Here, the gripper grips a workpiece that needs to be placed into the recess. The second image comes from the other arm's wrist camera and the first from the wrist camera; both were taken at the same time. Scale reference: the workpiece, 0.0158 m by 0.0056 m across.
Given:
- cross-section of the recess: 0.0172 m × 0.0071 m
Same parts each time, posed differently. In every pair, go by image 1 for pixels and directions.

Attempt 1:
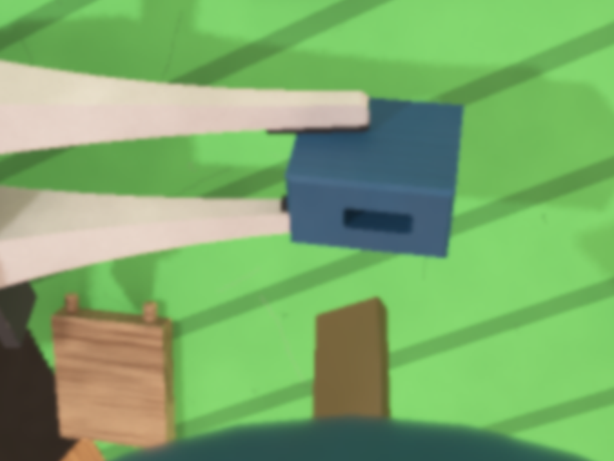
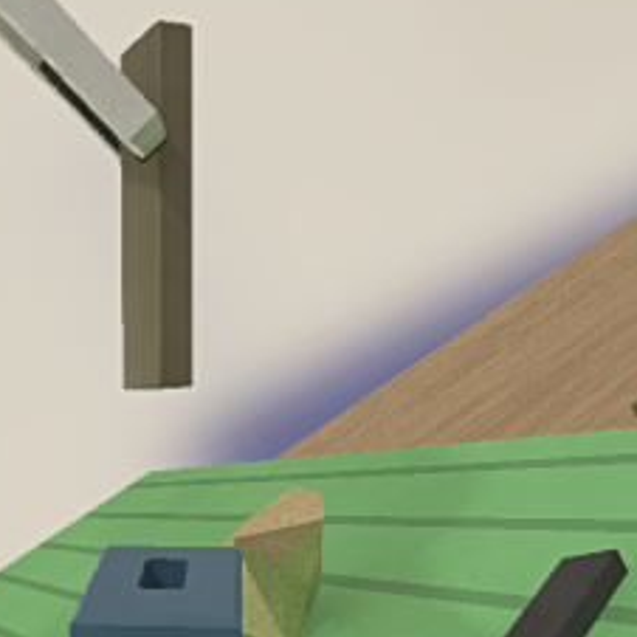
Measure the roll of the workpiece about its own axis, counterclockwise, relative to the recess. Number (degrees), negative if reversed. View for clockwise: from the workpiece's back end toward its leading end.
+26
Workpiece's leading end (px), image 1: (351, 311)
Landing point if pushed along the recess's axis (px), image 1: (367, 217)

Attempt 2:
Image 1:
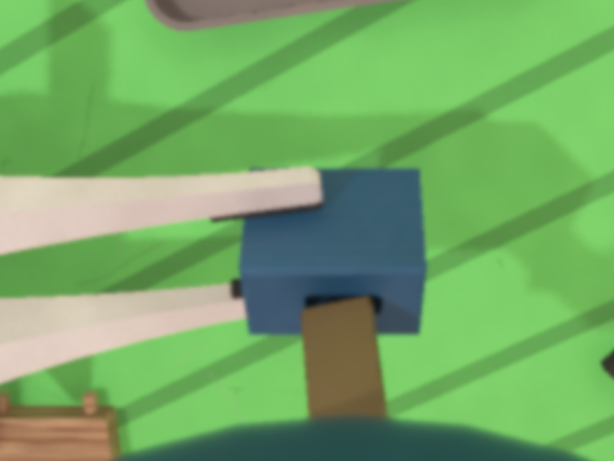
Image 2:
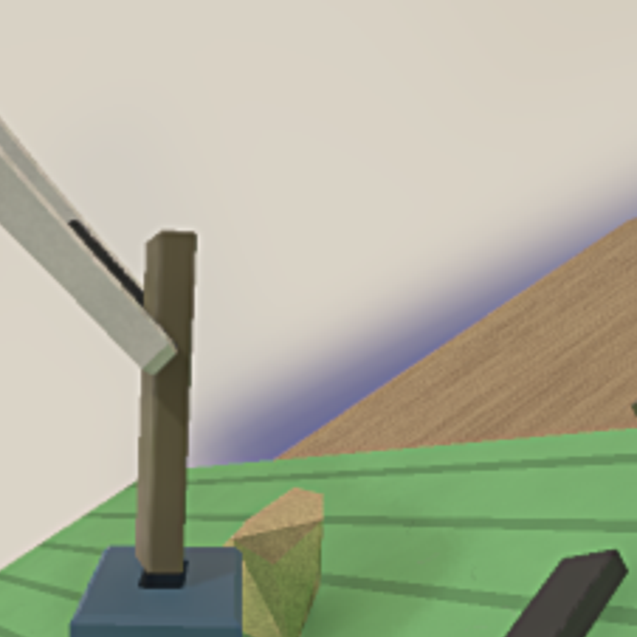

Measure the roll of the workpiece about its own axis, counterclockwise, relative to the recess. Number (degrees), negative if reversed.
+12
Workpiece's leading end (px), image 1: (336, 308)
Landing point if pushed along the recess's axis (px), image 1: (336, 303)

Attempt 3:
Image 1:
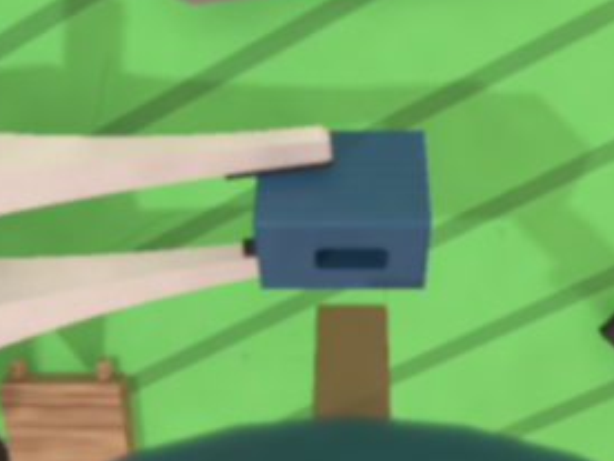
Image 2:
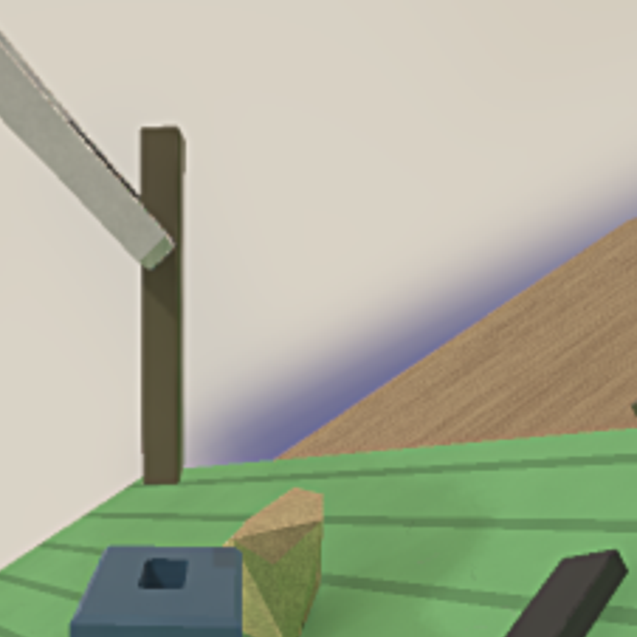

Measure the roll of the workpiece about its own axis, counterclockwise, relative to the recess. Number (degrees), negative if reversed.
0
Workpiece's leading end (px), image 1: (351, 311)
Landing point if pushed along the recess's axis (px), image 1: (351, 259)
